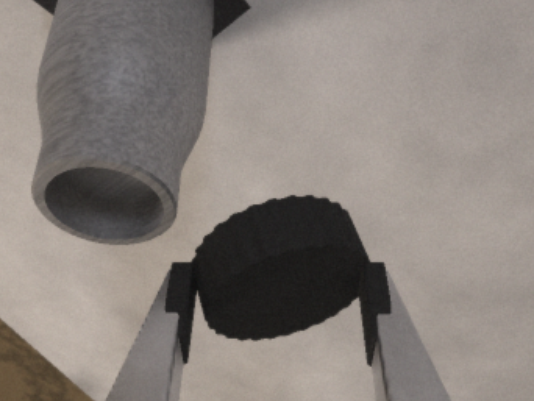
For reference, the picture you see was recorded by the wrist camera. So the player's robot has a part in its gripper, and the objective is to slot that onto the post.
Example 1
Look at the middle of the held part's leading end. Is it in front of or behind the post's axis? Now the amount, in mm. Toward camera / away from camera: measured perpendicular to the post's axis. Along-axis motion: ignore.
behind, 0.7 mm
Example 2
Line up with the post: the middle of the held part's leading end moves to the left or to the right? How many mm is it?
left, 40.4 mm
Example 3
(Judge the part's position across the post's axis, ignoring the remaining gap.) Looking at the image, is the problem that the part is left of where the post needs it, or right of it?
It's right of it.
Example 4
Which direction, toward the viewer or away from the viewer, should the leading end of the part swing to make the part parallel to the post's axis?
toward
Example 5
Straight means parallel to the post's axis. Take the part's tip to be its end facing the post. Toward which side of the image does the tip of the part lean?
Left
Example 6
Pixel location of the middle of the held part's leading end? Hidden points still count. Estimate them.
[272, 250]
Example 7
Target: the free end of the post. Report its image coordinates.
[105, 206]
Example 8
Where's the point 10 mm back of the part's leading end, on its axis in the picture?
[285, 285]
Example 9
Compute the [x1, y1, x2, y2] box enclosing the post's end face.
[34, 159, 173, 244]
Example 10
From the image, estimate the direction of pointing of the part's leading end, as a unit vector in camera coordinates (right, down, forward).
[-0.26, -0.83, 0.49]
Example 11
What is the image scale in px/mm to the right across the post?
4.3
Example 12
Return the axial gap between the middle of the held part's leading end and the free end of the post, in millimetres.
7.5 mm
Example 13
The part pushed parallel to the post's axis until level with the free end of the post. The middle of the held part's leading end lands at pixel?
[272, 225]
